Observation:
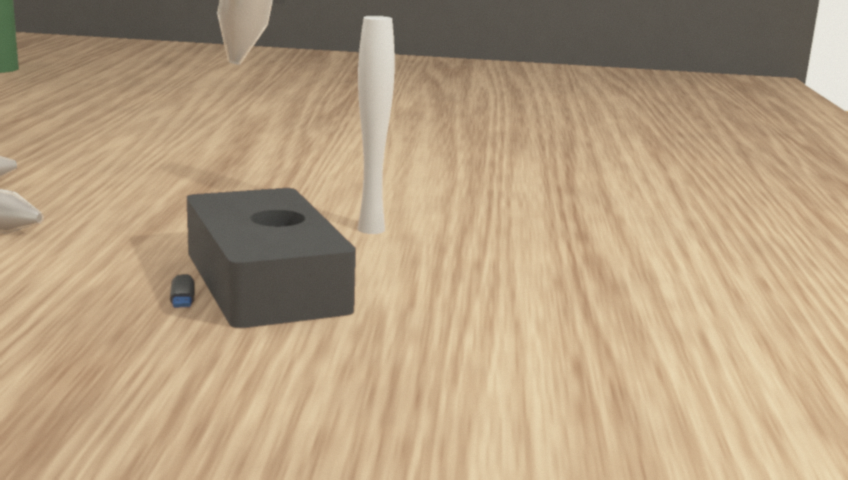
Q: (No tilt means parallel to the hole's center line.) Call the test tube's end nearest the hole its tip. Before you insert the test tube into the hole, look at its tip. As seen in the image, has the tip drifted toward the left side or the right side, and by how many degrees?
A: The left side, 11 degrees

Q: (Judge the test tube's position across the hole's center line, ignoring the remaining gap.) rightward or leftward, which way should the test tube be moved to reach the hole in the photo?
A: rightward

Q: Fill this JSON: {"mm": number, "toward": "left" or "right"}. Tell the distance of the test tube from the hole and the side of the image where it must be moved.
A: {"mm": 19.7, "toward": "right"}

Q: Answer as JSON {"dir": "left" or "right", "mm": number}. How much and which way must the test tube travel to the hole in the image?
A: {"dir": "right", "mm": 19.7}
